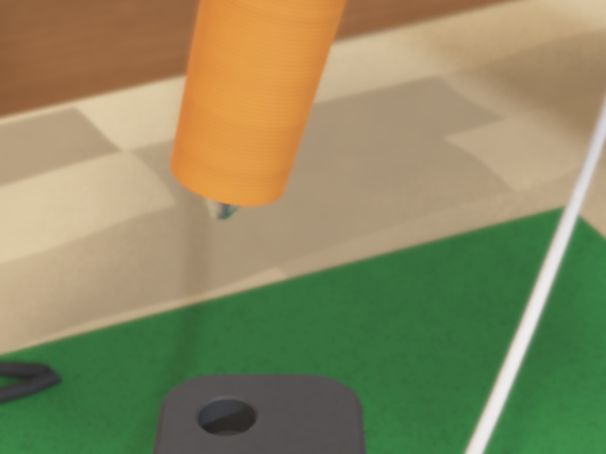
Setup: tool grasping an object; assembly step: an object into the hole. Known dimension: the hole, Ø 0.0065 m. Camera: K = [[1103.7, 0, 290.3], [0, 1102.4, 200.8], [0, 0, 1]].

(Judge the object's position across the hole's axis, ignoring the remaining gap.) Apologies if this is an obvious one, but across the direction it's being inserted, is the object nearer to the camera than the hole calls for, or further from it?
further
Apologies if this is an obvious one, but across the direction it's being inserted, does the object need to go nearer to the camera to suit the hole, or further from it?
nearer
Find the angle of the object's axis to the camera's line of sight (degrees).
60°
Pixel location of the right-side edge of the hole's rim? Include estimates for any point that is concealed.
(255, 413)
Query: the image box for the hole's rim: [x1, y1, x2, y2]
[198, 397, 255, 433]
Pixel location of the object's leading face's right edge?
(229, 215)
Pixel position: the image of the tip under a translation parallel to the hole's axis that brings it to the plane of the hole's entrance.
(223, 373)
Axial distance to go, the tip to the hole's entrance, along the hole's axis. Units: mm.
22 mm
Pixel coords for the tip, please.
(218, 213)
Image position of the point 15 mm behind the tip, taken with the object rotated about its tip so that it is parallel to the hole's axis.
(213, 85)
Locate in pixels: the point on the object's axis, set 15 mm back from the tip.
(249, 90)
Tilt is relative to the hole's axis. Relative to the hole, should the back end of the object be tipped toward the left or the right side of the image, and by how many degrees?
Toward the left side, 14 degrees
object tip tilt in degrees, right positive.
-14
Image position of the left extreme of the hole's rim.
(198, 416)
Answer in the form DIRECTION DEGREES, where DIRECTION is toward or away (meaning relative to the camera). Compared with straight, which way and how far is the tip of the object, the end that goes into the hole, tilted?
away 2
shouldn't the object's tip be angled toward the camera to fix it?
yes
